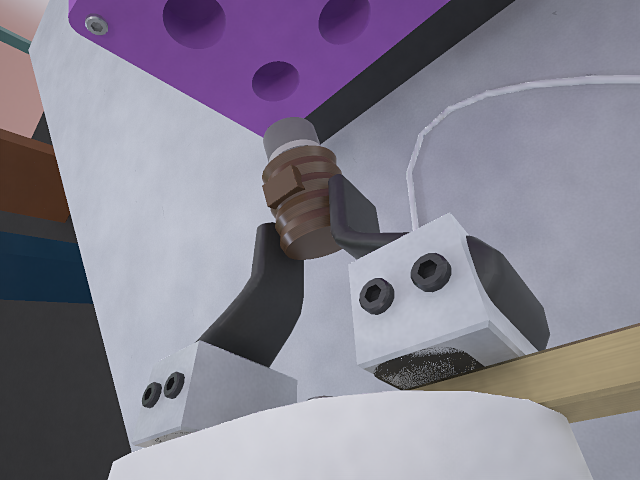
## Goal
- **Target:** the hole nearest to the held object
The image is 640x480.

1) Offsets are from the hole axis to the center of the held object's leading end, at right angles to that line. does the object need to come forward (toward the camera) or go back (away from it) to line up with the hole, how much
back, 4.3 mm
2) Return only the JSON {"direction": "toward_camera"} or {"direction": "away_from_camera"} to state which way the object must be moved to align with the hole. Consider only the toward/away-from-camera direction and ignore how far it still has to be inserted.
{"direction": "away_from_camera"}
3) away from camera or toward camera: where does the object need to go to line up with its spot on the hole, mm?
away from camera, 4.3 mm
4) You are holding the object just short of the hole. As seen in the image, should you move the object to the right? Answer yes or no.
Yes
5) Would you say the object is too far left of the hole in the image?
Yes
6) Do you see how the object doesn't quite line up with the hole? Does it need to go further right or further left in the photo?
It needs to go further right.
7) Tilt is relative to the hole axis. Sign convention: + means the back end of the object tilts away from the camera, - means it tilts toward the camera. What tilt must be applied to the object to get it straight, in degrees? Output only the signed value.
-2
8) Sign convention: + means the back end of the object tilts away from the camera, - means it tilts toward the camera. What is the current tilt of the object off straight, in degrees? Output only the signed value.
+2
